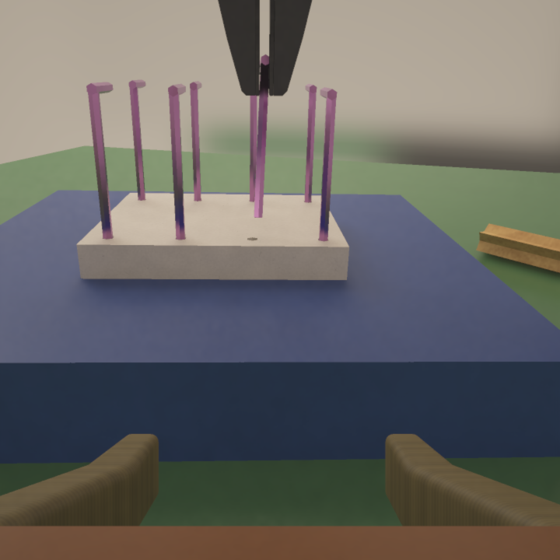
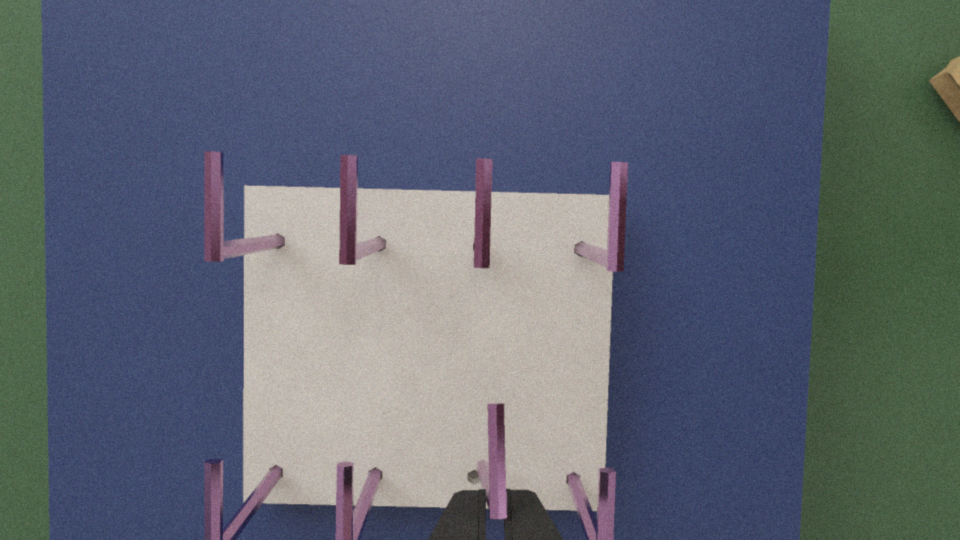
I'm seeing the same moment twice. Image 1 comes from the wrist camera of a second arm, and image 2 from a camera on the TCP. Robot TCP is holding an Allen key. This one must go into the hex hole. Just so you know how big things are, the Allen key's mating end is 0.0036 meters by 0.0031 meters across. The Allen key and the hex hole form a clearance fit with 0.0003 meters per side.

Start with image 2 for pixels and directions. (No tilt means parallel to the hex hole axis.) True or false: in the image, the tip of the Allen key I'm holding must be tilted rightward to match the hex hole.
True

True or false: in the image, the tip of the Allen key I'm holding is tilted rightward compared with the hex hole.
False

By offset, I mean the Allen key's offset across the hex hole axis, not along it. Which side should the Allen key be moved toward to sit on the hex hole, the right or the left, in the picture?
left

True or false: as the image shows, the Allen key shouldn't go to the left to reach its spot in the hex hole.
False

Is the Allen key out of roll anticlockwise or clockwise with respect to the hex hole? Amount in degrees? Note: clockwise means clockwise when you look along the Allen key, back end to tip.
anticlockwise, 2.3 degrees

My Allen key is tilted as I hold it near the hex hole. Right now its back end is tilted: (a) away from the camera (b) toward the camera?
b

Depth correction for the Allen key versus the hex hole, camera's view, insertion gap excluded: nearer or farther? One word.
farther

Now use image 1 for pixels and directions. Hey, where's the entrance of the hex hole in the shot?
(252, 239)

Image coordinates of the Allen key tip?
(258, 217)

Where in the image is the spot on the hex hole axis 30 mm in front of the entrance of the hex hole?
(252, 154)

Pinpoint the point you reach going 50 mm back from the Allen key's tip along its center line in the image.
(264, 72)

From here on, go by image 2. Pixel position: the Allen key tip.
(482, 465)

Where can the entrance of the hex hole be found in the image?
(474, 477)

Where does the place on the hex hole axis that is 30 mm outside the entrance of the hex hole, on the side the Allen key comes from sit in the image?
(474, 522)

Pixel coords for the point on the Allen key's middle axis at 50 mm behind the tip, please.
(496, 503)

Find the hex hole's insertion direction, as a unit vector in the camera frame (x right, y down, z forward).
[-0.01, -0.08, 1.00]

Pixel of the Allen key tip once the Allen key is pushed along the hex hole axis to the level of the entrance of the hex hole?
(482, 457)

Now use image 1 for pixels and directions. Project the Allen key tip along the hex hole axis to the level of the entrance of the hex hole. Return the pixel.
(257, 234)

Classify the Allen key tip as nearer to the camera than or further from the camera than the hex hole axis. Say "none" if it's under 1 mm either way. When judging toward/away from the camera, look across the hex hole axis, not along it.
further

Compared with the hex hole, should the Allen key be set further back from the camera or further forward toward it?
Further forward
